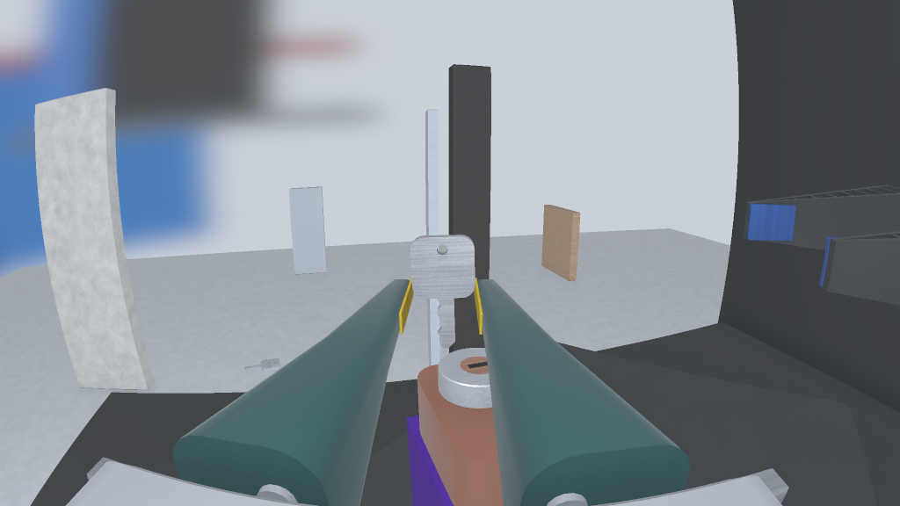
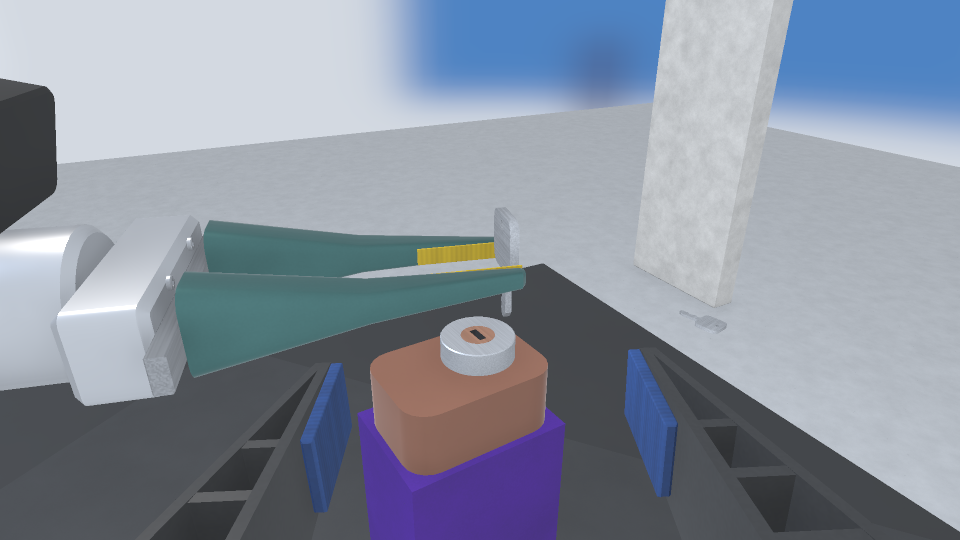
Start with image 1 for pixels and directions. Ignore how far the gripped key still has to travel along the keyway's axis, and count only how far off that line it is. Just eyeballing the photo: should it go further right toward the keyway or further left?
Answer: It should go further right.
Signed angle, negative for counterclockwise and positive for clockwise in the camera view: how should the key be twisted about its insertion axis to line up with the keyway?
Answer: -19°
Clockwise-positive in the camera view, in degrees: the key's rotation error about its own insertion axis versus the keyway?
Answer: 19°
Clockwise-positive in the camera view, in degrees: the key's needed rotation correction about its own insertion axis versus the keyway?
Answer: -19°
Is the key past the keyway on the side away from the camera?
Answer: Yes
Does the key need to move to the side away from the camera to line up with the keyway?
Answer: No
